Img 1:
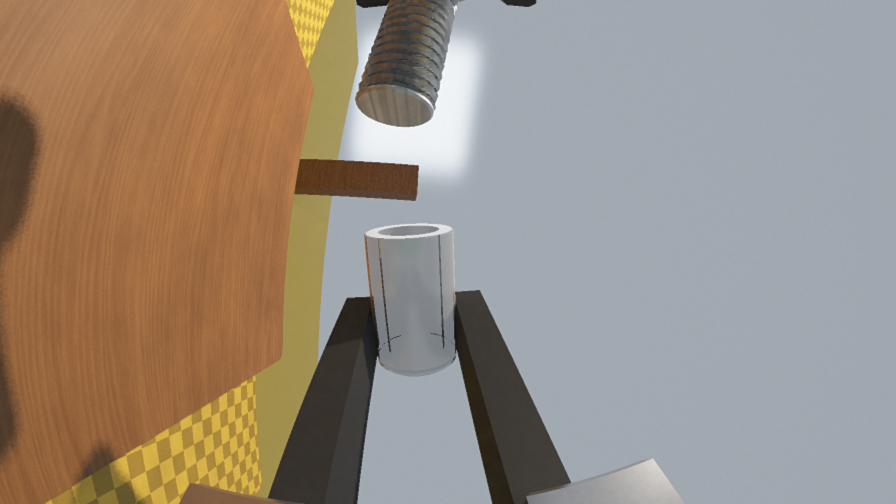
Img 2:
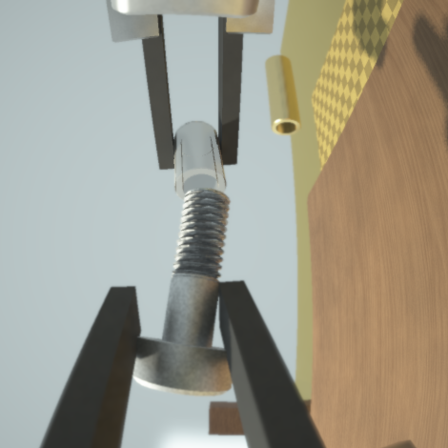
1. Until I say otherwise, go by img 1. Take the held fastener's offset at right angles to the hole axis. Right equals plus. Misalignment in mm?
-2.2 mm

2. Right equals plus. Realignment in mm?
2.2 mm

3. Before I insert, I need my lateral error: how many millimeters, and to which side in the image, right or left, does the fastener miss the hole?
2.2 mm, left

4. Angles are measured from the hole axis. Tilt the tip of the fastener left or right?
Right

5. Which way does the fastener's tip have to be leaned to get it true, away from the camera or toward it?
Away

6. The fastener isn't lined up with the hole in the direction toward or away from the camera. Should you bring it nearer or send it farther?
Farther

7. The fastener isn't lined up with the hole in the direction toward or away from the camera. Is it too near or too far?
Too near

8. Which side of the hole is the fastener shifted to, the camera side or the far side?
The camera side, 21.8 mm.
